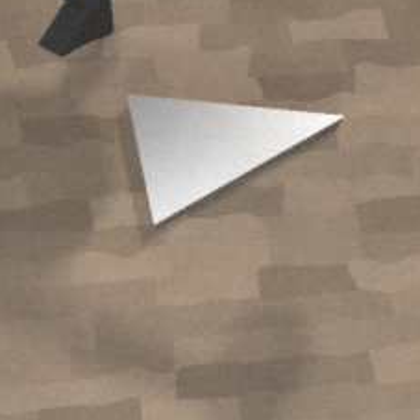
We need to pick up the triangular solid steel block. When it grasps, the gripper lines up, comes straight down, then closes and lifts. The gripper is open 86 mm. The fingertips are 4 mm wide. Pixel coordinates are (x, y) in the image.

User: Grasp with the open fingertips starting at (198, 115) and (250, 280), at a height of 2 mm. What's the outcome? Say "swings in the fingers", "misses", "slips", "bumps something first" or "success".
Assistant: bumps something first
